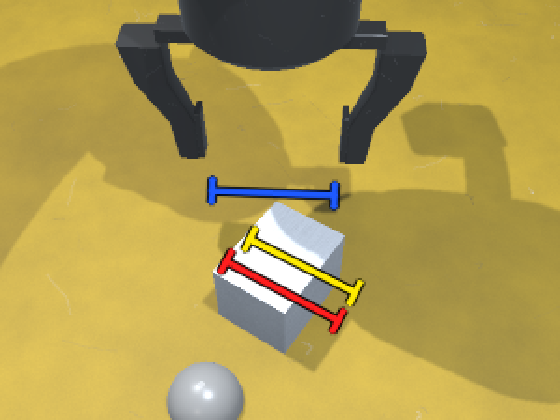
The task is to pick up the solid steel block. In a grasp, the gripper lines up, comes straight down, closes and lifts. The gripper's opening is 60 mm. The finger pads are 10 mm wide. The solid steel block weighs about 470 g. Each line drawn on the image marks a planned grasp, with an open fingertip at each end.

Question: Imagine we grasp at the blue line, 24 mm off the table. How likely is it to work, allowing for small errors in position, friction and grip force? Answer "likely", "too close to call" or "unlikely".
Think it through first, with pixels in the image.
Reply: Open fingertips: [212, 190] and [334, 195]
Way in: clear.
Between the pads: nothing. They close 11 mm to the side of it.
Answer: unlikely
